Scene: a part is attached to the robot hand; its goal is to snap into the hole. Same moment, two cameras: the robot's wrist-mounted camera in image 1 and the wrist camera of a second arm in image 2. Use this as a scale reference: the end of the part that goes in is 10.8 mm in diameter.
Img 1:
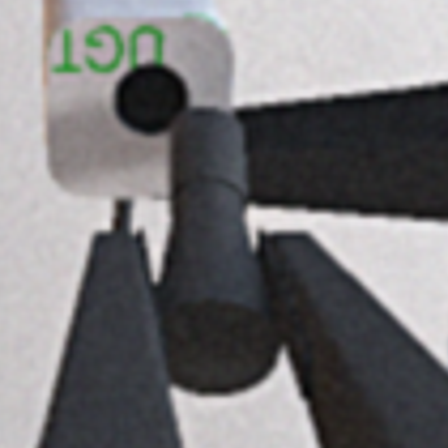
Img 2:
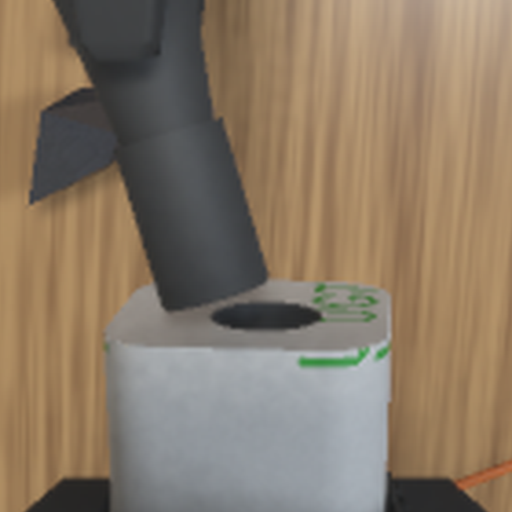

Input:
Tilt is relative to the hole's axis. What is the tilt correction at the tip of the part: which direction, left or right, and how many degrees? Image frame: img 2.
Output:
Left, 16°
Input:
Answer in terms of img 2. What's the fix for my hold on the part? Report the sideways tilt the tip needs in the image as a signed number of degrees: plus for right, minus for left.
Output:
-16°
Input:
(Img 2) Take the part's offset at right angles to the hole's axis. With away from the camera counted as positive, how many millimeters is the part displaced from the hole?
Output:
-7.0 mm
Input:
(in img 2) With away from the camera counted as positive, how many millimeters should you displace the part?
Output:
7.0 mm
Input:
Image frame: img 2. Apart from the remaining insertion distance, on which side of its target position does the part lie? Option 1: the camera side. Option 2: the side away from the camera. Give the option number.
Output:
1
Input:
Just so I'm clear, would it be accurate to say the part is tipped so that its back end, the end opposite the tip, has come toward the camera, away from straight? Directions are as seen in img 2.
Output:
No
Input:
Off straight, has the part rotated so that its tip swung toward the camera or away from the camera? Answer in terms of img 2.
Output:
Toward the camera
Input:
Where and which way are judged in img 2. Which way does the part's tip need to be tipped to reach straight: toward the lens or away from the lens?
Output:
Away from the lens, by 7°.
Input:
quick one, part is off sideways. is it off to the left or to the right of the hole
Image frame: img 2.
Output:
to the left
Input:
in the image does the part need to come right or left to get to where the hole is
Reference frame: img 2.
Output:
right
